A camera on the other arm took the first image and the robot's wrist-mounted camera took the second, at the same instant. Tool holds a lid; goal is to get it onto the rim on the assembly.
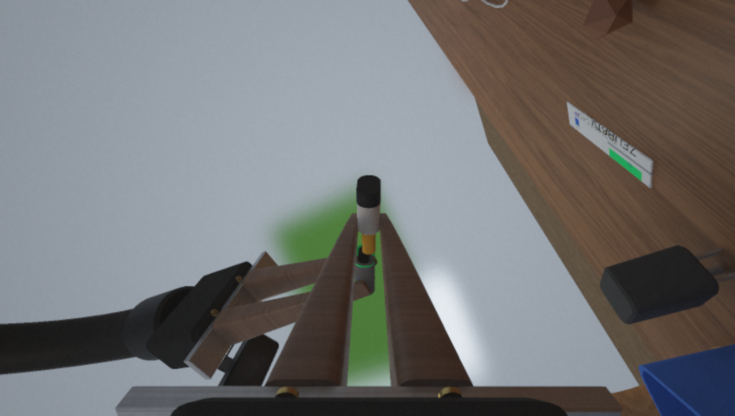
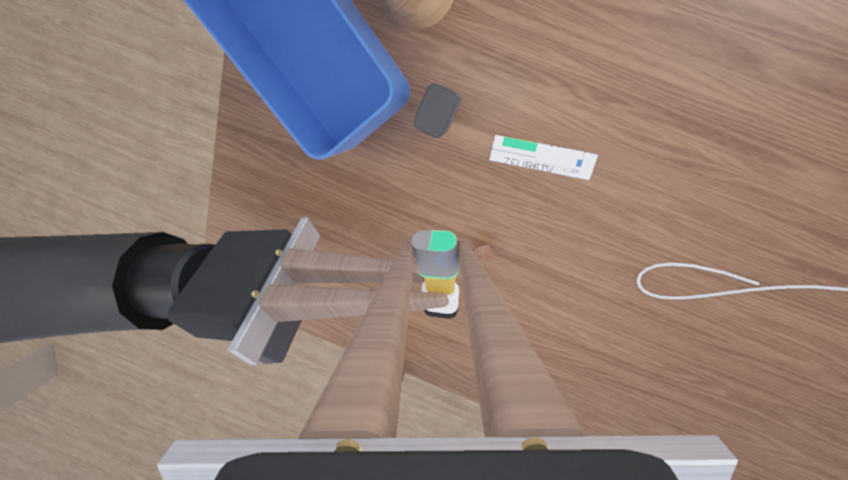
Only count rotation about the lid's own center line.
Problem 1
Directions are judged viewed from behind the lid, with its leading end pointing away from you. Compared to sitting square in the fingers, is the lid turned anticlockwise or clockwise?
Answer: clockwise

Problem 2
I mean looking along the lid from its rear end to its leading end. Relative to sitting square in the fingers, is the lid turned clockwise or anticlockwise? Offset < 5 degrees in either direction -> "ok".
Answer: clockwise

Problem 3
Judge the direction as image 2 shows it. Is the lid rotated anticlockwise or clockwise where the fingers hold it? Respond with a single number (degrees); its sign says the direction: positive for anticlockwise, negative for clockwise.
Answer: -10

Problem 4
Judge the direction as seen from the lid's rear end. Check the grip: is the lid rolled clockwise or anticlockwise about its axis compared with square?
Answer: clockwise
